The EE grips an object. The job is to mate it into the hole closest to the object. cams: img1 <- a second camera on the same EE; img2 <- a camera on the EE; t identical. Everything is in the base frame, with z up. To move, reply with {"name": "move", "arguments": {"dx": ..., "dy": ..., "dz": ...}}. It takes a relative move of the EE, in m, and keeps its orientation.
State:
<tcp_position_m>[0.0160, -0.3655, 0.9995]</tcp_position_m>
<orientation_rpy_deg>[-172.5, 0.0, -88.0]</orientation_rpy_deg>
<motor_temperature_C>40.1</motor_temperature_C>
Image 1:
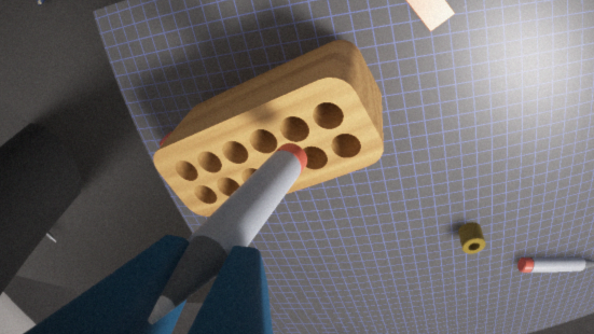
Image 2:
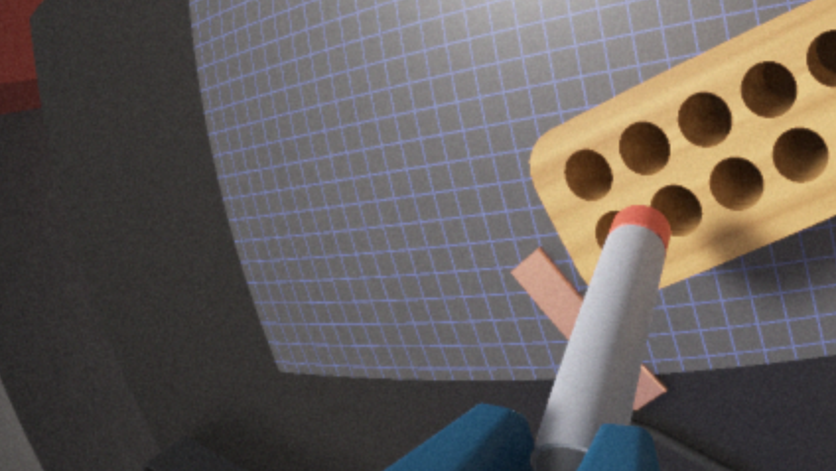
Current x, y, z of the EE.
[0.0160, -0.3655, 0.9995]
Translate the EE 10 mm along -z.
{"name": "move", "arguments": {"dx": 0.0000, "dy": 0.0000, "dz": -0.0100}}
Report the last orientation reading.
[-172.5, 0.0, -88.0]
